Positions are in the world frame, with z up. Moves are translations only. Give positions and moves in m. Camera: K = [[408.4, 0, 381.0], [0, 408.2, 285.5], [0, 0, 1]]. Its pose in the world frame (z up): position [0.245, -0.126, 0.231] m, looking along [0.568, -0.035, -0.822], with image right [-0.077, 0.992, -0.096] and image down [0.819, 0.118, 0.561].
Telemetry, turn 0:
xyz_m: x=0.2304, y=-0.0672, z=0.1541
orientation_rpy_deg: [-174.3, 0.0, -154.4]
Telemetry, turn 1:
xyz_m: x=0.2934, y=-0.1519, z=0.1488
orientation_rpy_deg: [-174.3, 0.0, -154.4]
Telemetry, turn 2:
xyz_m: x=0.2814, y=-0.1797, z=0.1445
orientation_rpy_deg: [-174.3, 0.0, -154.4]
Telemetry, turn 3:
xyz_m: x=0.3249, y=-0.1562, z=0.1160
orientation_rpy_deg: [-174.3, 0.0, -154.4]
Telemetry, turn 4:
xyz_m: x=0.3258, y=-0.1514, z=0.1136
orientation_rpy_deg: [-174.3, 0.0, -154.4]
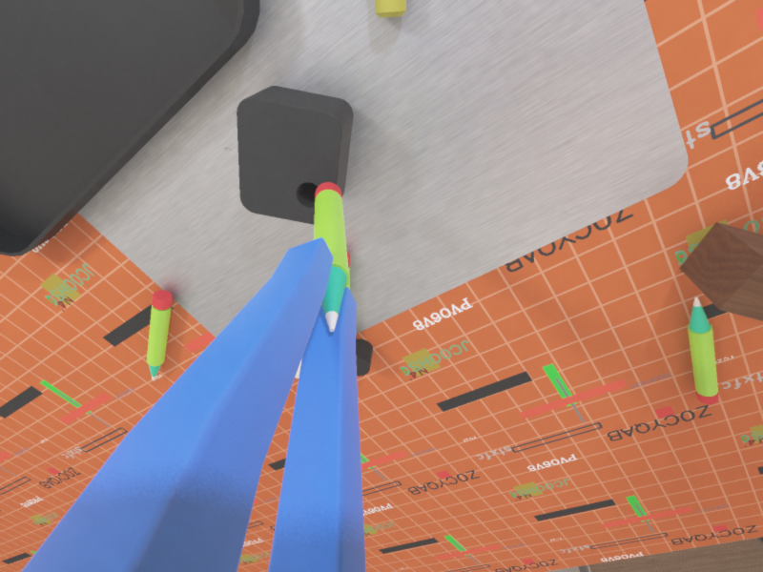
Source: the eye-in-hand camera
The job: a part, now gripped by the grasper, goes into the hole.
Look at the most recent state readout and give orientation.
[-174.3, 0.0, -154.4]
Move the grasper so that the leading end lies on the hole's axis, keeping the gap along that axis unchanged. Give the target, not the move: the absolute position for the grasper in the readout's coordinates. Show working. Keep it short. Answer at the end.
Now at x=0.3258, y=-0.1514, z=0.1136
Move by x=0.0051, y=-0.0115, z=0.0000
x: 0.3258 + 0.0051 = 0.3309
y: -0.1514 - 0.0115 = -0.1629
z: 0.1136 + 0.0000 = 0.1136
Answer: x=0.3309, y=-0.1629, z=0.1136
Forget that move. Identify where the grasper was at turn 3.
x=0.3249, y=-0.1562, z=0.1160
